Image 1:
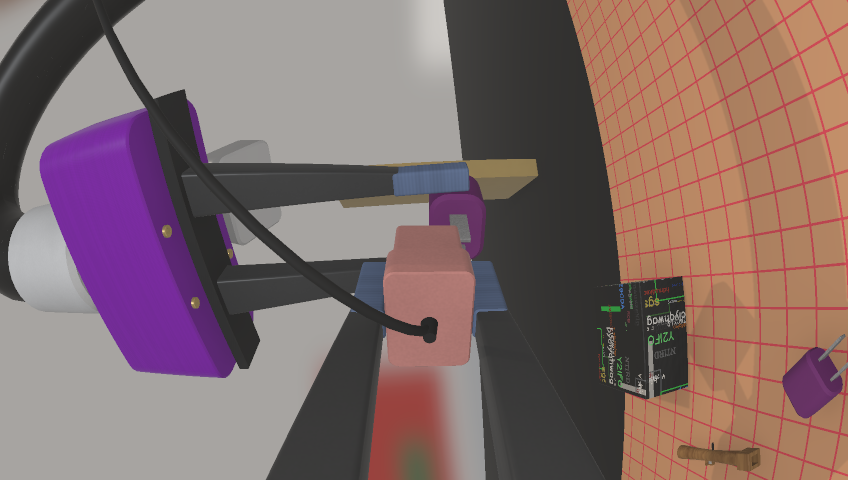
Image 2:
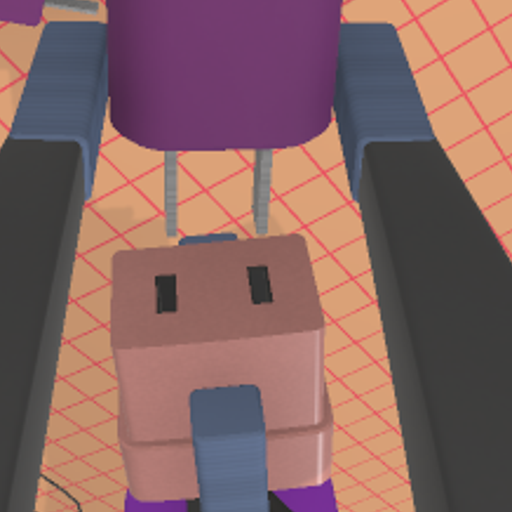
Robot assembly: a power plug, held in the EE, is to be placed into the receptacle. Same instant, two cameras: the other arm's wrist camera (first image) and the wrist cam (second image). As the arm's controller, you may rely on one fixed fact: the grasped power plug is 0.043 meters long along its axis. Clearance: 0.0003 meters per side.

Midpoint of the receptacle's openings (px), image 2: (213, 289)

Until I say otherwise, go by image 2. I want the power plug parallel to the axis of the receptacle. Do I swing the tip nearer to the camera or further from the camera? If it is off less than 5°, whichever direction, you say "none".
none
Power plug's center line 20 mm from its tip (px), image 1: (457, 229)
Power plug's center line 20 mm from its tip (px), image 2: (219, 104)
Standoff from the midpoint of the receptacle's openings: 2.2 mm
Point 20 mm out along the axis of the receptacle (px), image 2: (202, 171)

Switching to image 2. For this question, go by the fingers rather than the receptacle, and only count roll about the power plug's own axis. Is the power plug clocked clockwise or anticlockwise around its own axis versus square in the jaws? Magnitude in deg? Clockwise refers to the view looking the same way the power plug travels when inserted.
Anticlockwise, 4.1°
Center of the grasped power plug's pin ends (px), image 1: (460, 257)

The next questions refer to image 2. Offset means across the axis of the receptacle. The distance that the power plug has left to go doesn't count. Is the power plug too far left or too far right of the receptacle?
right

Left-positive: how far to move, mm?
1.0 mm
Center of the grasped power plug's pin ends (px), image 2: (215, 224)
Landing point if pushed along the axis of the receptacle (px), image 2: (216, 235)

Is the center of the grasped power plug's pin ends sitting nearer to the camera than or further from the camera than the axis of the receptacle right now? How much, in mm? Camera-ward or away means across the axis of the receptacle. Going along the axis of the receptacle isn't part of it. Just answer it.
Further, 11.3 mm
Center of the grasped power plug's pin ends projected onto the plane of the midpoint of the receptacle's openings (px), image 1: (461, 260)
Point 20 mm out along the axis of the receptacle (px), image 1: (426, 239)
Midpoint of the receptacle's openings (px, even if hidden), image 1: (427, 264)
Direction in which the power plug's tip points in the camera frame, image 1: [-0.01, 0.50, -0.87]
